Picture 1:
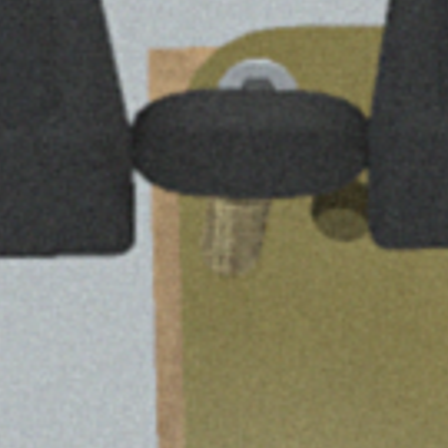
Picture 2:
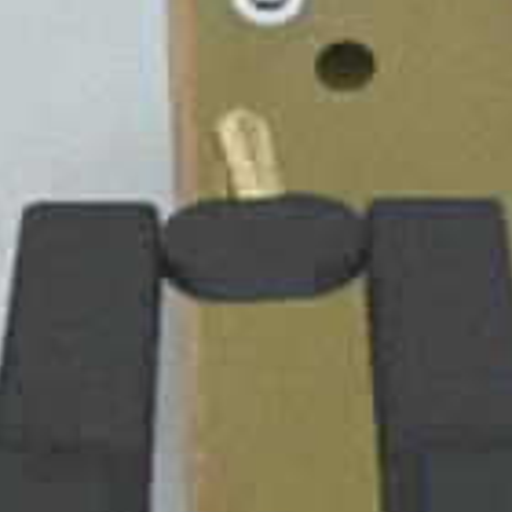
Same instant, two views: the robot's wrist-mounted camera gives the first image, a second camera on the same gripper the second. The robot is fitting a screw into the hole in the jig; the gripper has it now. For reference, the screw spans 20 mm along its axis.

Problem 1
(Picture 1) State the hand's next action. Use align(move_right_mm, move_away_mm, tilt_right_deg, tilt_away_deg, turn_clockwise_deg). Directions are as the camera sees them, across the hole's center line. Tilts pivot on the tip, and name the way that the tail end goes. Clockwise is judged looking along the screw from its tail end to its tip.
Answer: align(7.4, 4.0, -5, -8, 0)
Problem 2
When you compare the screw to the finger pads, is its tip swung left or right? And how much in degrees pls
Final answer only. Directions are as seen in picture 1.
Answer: left, 6°
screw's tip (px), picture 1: (230, 249)
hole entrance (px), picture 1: (344, 209)
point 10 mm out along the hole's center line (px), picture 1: (350, 163)
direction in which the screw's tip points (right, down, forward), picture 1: [-0.14, 0.23, 0.96]
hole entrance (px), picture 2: (345, 66)
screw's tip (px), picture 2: (240, 133)
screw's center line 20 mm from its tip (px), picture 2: (271, 288)
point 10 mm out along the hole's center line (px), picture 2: (351, 149)
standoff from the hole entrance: 3 mm
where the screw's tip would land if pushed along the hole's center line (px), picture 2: (240, 106)
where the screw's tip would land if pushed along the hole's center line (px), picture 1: (231, 262)
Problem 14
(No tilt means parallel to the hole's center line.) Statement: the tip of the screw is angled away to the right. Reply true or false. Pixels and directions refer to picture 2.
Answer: false
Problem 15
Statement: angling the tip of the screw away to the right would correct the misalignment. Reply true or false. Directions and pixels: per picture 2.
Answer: true
